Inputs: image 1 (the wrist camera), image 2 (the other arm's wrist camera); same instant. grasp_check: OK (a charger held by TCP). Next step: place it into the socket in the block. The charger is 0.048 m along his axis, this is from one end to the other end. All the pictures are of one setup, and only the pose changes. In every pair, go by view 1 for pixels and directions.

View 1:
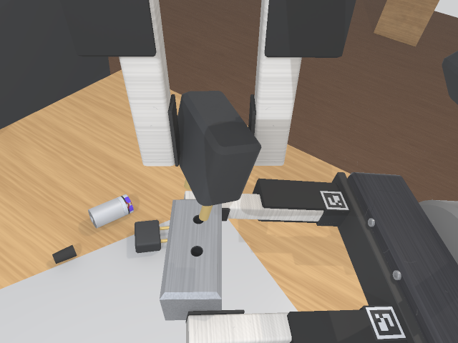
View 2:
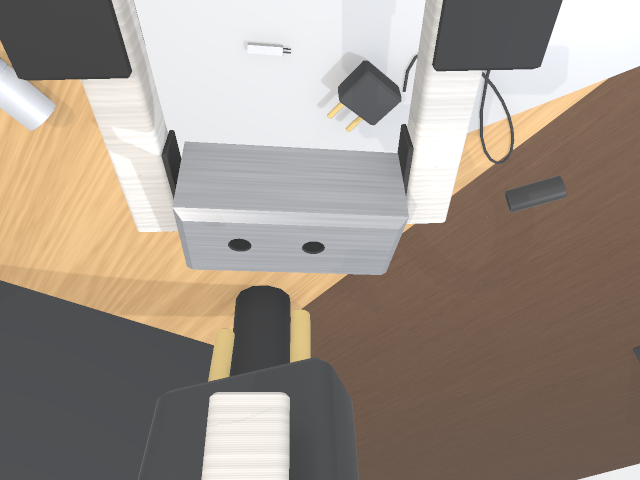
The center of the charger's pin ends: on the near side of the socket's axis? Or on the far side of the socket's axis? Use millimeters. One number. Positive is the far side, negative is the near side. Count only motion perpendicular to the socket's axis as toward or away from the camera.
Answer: 2.8
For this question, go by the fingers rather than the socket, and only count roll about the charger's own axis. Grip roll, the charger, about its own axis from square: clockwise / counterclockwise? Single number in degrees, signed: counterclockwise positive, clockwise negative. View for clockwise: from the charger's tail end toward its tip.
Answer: 25

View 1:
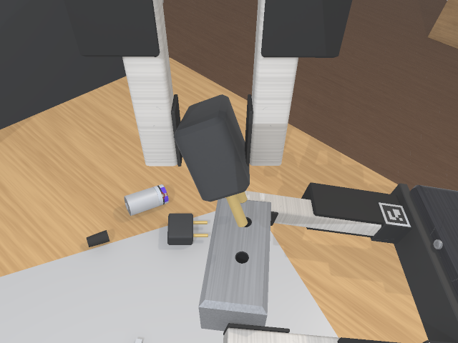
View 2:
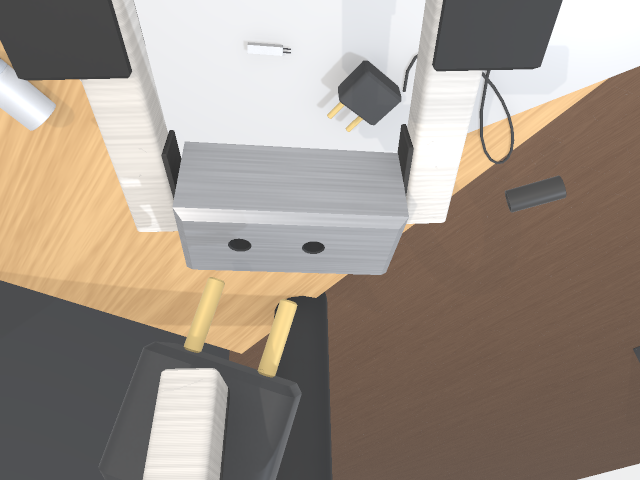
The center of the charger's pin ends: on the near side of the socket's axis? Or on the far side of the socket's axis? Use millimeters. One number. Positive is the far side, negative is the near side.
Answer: 5.5
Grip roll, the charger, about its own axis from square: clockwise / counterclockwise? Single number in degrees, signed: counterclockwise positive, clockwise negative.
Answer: -4
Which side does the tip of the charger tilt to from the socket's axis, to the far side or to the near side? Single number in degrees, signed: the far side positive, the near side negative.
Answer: -18

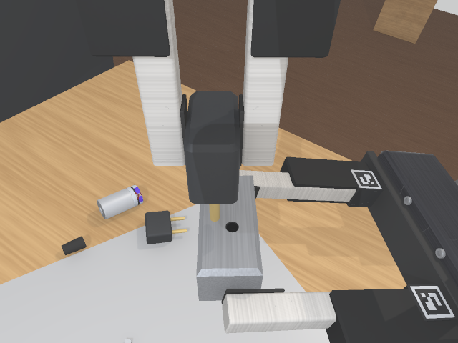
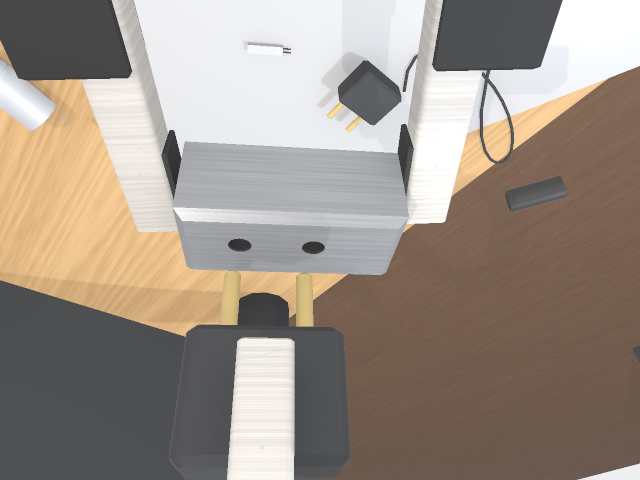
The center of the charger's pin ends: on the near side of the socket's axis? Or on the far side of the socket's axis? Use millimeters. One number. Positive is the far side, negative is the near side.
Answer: 1.7
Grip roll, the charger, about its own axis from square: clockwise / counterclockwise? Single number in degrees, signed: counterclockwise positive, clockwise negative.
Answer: 0
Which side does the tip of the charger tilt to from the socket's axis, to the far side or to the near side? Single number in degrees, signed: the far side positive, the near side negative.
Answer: 0
